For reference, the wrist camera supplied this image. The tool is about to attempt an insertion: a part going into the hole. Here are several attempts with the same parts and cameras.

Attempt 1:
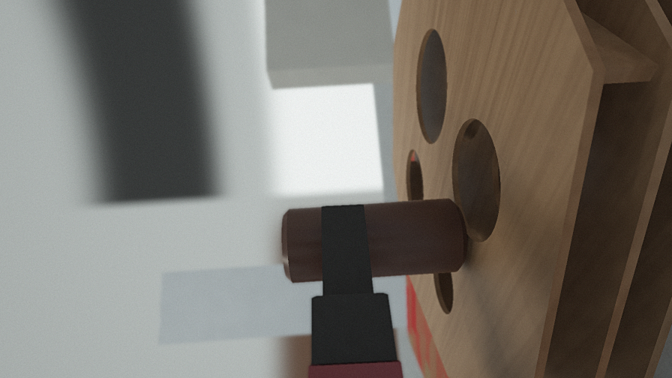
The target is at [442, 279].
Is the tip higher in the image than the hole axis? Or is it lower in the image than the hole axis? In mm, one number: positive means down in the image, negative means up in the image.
-16

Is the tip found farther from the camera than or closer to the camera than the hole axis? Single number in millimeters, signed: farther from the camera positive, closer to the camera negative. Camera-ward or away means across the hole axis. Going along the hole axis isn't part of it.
-28

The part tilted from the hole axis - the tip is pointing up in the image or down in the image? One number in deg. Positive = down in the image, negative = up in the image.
0
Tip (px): [455, 234]

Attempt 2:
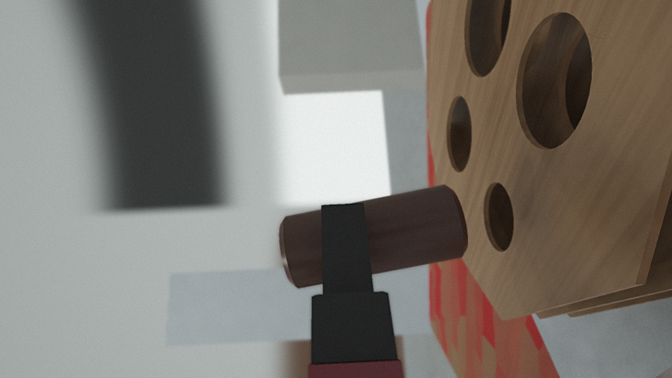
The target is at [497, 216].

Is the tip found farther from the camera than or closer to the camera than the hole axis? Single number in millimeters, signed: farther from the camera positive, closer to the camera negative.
-19

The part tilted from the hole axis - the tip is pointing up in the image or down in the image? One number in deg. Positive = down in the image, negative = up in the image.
-8
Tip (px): [456, 219]

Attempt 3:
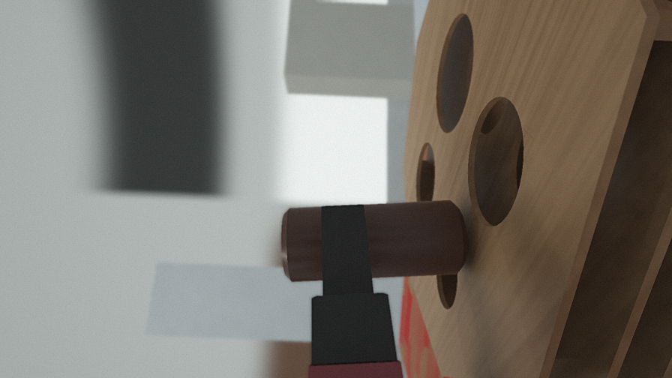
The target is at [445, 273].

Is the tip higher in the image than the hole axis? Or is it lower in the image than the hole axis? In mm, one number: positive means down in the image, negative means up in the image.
-14

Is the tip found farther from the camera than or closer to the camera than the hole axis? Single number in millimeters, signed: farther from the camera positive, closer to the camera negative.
-21

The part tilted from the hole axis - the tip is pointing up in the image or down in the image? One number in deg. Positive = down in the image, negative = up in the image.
-5
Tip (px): [456, 236]

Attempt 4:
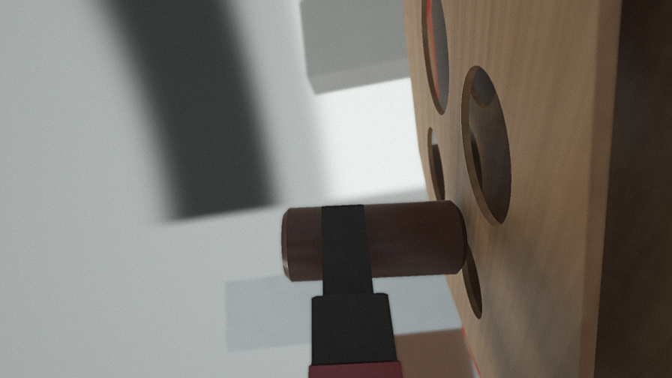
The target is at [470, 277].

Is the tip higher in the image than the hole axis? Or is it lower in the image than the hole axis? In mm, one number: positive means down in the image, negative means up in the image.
-14

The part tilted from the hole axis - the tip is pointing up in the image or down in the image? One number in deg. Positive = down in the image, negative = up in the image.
+4
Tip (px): [456, 236]

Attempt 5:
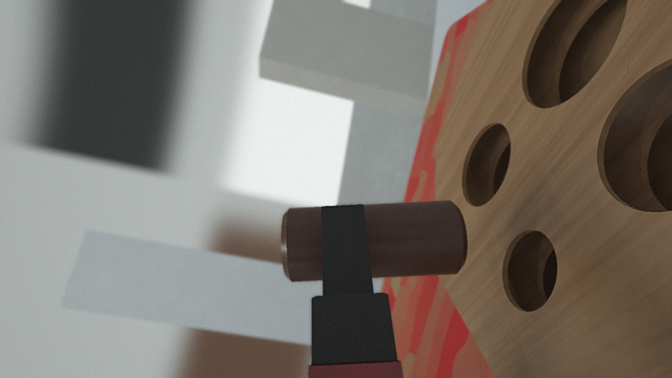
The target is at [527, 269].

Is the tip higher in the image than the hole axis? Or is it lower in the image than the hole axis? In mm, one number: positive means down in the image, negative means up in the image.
-6

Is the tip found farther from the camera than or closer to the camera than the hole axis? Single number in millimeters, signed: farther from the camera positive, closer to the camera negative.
+8

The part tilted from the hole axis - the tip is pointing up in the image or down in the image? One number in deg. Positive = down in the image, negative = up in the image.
-14
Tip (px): [456, 236]

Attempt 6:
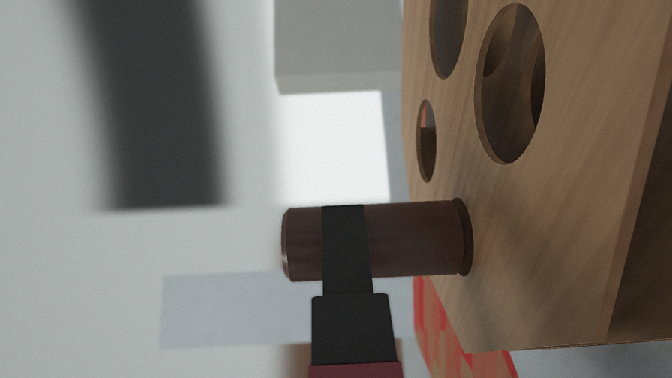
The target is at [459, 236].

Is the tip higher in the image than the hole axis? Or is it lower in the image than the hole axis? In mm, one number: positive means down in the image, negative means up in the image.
0

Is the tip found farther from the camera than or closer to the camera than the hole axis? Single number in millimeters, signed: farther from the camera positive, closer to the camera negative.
0

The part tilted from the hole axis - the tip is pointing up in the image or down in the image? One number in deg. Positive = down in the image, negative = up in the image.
0
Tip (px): [456, 236]

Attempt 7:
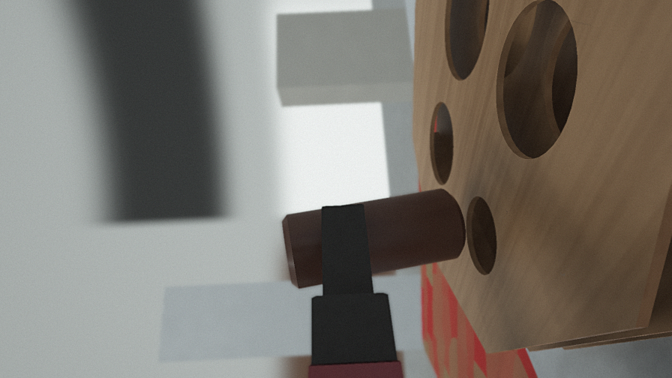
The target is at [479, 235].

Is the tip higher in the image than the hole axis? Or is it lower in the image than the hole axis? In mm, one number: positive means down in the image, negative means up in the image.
-5

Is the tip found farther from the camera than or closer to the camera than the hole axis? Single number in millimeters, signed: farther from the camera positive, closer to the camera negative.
+4

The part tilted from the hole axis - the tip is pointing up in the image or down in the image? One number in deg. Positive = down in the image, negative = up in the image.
-7
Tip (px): [451, 222]

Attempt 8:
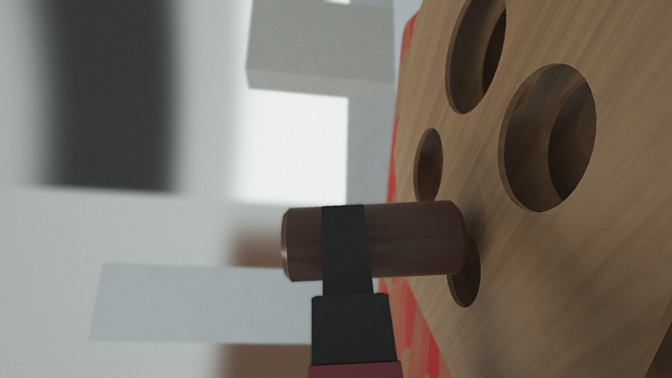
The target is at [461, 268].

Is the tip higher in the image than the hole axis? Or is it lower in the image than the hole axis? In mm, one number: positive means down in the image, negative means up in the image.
-11

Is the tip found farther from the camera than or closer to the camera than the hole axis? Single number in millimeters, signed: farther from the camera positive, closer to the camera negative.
-6

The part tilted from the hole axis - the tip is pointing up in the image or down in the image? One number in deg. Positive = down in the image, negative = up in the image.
-5
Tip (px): [456, 236]
